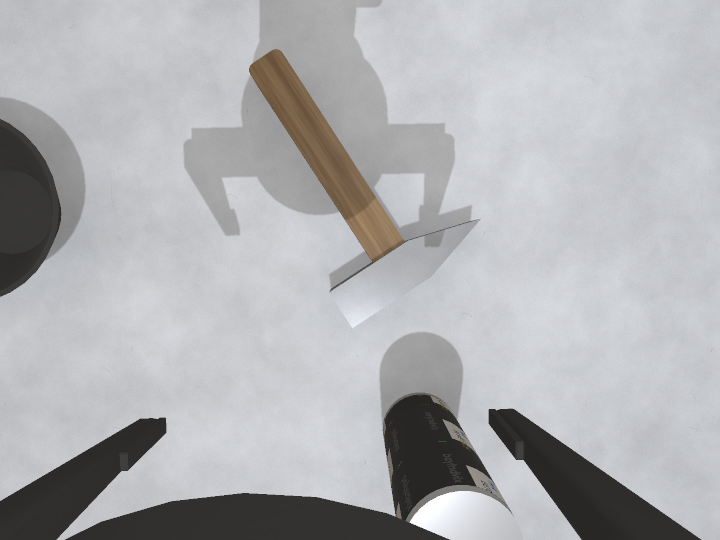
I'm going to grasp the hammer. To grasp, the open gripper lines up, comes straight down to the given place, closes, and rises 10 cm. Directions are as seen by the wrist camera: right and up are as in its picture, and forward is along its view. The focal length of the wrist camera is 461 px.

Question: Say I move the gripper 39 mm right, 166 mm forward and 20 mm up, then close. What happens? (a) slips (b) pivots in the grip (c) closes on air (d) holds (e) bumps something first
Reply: a

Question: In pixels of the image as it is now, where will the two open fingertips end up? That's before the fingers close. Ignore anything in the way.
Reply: (323, 315) and (477, 311)

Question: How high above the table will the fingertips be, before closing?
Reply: 10 mm

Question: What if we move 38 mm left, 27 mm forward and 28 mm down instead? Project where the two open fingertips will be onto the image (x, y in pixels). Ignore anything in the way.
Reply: (99, 473) and (372, 466)

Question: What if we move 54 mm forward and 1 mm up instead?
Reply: (217, 382) and (454, 376)

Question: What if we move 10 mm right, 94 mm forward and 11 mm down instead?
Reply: (260, 386) and (458, 380)
